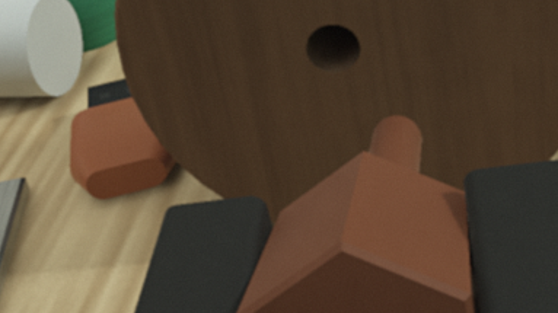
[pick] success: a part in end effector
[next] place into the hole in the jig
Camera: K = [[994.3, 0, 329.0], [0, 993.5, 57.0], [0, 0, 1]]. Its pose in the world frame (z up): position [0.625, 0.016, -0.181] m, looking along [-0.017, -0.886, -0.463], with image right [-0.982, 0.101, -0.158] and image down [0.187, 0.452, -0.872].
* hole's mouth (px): (333, 48)
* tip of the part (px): (397, 138)
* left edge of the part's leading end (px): (372, 137)
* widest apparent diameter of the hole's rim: 54 px
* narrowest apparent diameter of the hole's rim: 48 px
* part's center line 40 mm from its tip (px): (376, 271)
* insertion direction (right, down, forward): [0.04, -0.47, 0.88]
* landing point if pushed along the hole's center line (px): (396, 104)
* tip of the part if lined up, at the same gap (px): (330, 80)

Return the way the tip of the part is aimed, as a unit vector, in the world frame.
[-0.17, -0.95, -0.27]

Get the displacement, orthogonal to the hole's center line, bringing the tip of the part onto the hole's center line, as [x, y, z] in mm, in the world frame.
[7.1, -1.0, 9.7]

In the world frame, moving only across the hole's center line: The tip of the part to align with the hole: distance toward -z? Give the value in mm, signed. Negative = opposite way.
-10

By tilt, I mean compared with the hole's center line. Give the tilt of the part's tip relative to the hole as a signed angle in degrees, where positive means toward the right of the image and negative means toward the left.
+4.2°

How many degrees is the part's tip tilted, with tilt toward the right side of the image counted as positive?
4.2°

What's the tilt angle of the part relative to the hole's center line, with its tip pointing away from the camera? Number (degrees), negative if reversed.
15.2

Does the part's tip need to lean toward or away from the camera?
It needs to lean toward the camera.

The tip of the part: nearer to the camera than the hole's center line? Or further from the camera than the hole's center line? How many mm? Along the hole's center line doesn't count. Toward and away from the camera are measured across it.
further, 8 mm

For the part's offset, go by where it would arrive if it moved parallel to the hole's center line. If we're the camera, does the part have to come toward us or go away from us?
toward us

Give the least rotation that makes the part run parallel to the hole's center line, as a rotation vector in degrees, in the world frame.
[-16, 2, 2]
